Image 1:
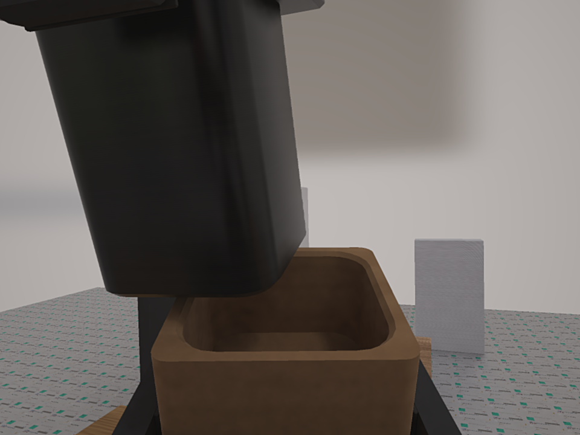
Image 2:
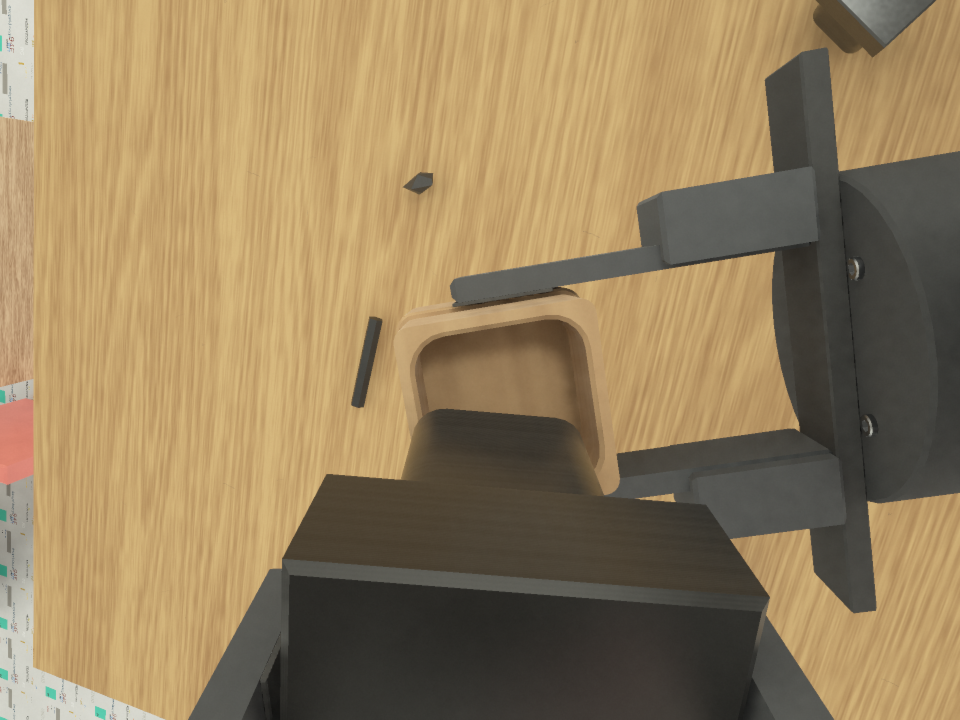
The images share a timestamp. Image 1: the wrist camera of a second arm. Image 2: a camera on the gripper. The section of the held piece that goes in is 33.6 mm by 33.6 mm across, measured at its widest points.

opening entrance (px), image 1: [285, 290]
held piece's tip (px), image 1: [216, 260]
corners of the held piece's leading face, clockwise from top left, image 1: [101, 297], [184, 237], [305, 232], [266, 297]
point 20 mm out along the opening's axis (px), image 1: [285, 190]
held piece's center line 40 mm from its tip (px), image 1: [177, 52]
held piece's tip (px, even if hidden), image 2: [493, 489]
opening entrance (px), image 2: [508, 412]
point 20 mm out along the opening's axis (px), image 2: [517, 437]
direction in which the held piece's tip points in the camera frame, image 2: [0.00, -0.26, 0.97]
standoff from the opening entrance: 3.6 mm
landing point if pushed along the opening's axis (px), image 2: [492, 484]
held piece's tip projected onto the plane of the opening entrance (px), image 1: [217, 276]
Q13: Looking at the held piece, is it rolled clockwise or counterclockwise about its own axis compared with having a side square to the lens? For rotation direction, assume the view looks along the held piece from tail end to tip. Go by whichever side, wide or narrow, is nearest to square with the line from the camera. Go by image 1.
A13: clockwise
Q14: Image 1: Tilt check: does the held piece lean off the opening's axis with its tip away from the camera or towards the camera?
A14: towards
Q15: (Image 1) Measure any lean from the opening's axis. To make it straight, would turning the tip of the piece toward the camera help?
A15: No
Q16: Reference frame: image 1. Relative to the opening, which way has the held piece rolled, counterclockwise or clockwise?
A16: clockwise
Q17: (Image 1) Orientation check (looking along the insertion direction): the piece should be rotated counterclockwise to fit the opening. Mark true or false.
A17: True
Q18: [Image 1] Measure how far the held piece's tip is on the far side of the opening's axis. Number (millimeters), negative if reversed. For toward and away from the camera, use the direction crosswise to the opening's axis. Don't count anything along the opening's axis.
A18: 7.1
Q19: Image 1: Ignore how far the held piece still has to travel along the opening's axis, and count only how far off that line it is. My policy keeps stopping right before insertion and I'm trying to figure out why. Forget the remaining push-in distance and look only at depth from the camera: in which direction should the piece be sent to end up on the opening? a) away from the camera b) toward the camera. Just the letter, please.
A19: b
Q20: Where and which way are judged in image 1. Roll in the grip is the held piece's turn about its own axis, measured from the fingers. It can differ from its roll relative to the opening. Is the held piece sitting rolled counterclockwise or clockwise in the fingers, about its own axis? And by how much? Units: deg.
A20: clockwise, 7.4 deg
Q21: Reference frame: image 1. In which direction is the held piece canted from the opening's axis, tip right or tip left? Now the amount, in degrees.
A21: right, 6.6 deg
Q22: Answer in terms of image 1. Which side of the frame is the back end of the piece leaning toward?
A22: Left
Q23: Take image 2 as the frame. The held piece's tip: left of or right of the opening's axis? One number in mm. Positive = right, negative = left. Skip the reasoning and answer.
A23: -6.8
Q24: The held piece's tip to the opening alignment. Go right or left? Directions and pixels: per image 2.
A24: right
